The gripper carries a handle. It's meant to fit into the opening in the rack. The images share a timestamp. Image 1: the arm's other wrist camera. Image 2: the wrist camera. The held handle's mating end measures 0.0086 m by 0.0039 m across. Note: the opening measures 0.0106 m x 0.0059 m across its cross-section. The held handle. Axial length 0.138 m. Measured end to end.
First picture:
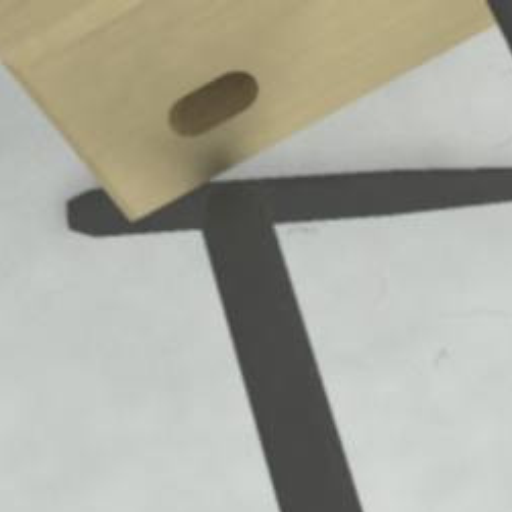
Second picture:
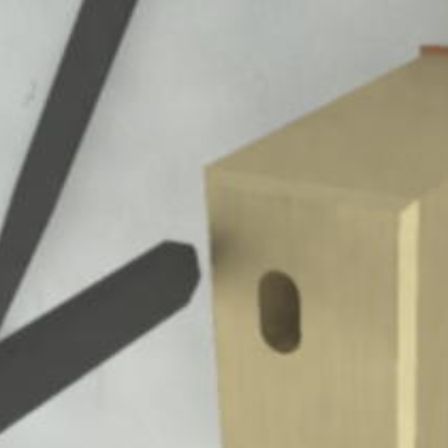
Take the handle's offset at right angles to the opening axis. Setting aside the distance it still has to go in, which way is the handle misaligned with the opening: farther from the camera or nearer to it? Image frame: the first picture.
Farther

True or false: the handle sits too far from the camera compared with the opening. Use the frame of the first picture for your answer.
True

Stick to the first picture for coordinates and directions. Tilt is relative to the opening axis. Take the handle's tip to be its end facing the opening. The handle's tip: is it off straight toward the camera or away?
Away, by 6°.

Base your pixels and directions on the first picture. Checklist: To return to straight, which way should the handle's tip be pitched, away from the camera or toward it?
The tip should be pitched 6° toward the camera.

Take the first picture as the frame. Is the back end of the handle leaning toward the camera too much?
Yes

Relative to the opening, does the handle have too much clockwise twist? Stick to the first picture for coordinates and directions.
No.

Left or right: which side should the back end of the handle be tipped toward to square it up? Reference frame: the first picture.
Right
